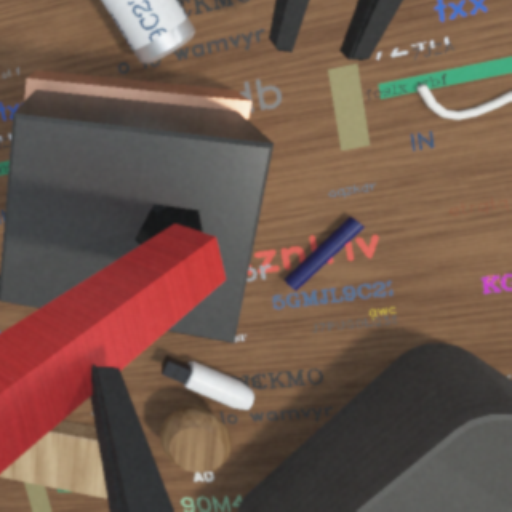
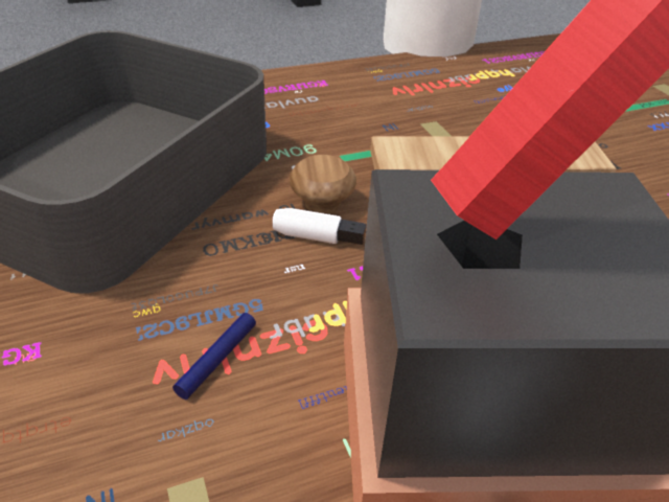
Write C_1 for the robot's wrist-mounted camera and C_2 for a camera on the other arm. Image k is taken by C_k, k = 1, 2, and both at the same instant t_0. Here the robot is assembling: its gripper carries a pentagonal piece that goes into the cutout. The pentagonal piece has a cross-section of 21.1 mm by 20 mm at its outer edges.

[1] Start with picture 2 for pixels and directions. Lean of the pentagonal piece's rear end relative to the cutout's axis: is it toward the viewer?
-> No
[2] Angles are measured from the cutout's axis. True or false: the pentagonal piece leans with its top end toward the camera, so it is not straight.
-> False
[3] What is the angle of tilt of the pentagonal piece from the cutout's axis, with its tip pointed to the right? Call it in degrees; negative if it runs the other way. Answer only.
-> -30
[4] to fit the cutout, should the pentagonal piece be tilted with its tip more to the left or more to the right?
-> right
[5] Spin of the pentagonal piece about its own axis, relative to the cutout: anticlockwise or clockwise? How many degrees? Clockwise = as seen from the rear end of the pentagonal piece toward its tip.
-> Anticlockwise, 4°
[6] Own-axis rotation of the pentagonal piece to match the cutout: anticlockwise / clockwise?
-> Clockwise
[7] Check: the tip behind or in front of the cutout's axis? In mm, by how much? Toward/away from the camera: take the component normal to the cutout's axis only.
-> 0 mm
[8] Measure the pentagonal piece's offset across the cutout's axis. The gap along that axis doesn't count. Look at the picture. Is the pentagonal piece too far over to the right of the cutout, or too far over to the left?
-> left
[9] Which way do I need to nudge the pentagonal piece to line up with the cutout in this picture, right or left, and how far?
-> Right, 6 mm
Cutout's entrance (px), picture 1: [171, 234]
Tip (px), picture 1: [193, 256]
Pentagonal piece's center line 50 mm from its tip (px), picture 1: [93, 330]
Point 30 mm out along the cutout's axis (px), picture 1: [182, 279]
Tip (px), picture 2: [465, 206]
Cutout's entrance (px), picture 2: [482, 243]
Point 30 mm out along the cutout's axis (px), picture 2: [509, 138]
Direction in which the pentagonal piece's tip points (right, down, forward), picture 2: [-0.59, 0.69, 0.43]
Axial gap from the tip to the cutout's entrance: 10 mm
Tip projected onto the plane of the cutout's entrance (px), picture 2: [458, 238]
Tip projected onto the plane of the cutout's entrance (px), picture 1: [189, 243]
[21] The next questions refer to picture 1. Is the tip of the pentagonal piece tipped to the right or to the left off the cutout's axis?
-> Right
